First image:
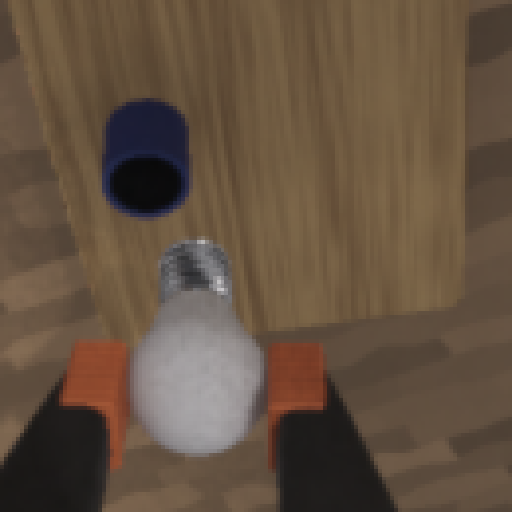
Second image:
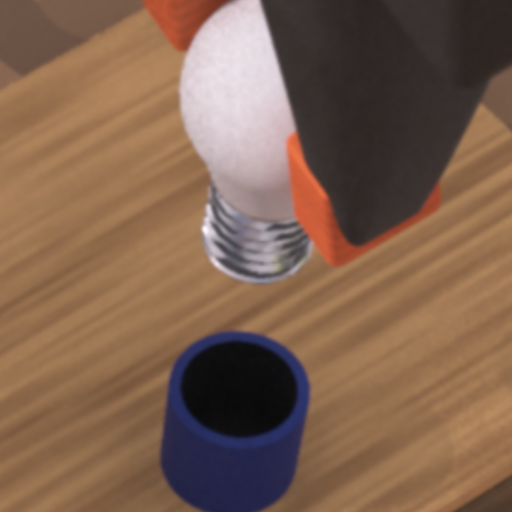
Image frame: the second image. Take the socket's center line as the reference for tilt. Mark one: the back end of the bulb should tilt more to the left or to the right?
left
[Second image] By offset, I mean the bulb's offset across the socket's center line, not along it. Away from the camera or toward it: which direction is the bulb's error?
Away from the camera.
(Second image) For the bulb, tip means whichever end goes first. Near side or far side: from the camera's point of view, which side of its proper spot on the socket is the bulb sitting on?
Far side
